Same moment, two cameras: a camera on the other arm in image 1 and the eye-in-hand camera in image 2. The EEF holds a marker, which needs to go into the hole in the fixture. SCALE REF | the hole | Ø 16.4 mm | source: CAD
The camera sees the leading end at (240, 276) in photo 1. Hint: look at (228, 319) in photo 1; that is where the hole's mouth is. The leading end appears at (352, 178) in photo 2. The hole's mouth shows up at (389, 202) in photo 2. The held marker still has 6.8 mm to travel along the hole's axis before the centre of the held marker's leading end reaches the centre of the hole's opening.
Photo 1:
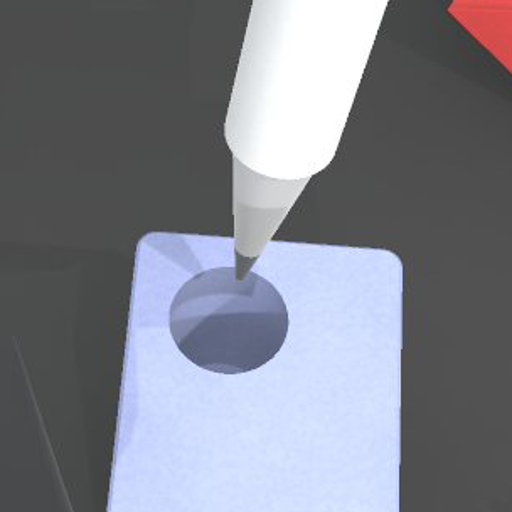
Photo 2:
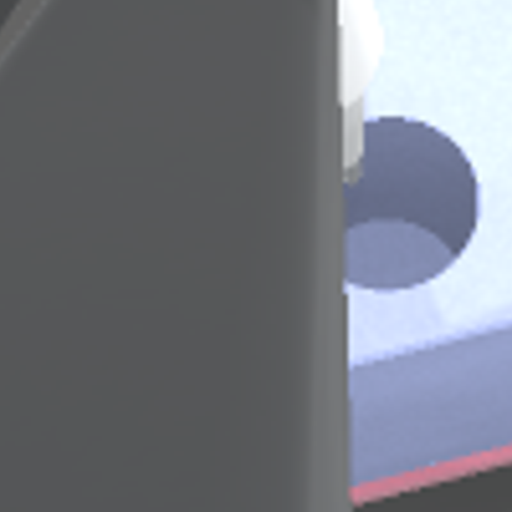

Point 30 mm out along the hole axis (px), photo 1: (241, 206)
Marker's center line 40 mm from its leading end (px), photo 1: (301, 64)
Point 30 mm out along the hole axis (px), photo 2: (394, 93)
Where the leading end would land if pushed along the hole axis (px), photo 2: (352, 200)
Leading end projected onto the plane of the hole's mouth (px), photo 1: (237, 299)
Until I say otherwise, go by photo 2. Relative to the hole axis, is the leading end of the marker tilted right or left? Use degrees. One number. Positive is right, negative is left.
9
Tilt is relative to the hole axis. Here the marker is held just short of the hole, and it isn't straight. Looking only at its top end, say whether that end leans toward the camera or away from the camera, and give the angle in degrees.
Away from the camera, 4°
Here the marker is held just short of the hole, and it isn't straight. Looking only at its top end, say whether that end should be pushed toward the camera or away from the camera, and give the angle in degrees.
Toward the camera, 4°
